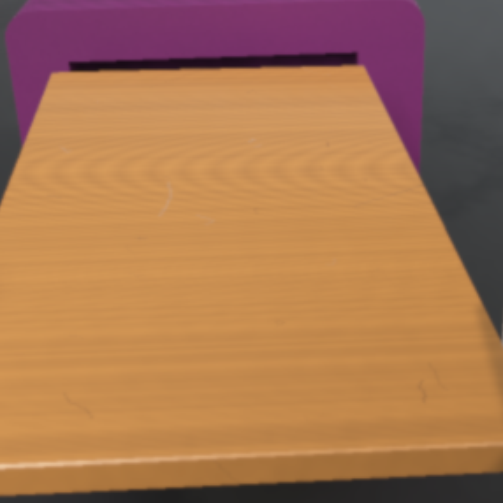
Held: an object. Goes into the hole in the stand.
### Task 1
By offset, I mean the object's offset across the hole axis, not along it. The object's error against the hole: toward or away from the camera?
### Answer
Toward
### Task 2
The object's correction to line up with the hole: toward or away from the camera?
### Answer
Away
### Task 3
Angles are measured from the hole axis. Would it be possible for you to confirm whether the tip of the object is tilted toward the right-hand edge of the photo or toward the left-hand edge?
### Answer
It is tilted toward the left-hand edge.
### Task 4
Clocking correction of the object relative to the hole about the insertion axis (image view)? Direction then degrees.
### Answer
CCW 2 deg
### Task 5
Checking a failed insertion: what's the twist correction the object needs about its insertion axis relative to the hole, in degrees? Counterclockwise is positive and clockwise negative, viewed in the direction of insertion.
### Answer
2°
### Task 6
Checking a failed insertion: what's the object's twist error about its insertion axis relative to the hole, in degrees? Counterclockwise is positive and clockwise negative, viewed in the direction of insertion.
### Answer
-2°
